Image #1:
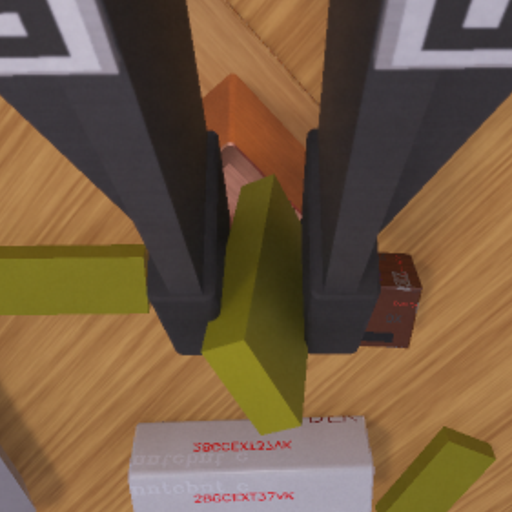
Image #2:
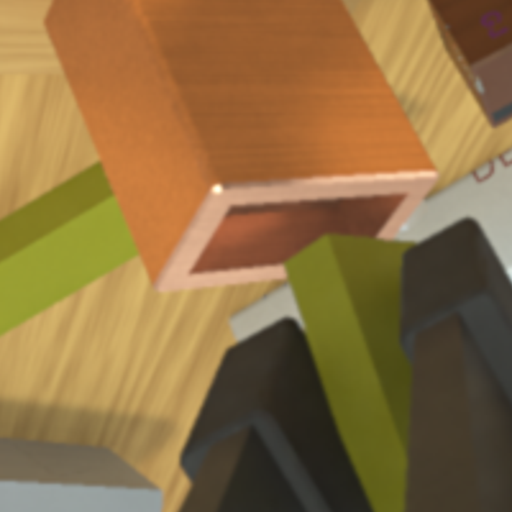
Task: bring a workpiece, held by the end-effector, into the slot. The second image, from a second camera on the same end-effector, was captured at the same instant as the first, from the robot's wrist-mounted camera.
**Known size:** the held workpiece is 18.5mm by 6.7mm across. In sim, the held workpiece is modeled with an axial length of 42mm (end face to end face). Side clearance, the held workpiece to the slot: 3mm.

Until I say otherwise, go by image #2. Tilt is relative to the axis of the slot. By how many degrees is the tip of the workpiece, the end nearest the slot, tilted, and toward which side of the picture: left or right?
6° to the right

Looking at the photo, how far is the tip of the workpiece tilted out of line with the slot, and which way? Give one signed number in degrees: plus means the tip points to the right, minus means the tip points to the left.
6°

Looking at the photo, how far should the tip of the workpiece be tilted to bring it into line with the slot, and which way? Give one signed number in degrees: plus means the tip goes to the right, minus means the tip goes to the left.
-6°

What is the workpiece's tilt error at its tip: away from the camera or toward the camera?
The tip is off by 7° toward the camera.

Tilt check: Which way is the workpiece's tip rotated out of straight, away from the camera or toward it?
The tip is rotated 7° toward the camera.

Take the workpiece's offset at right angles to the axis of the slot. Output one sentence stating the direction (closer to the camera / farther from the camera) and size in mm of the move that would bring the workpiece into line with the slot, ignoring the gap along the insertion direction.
Move it 7.0 mm farther from the camera.

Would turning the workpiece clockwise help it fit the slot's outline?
No.

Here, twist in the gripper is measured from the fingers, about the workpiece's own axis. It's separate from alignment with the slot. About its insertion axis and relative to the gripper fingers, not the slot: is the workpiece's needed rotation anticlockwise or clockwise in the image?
clockwise

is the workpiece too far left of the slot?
no

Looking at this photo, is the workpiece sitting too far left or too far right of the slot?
It's sitting too far right.
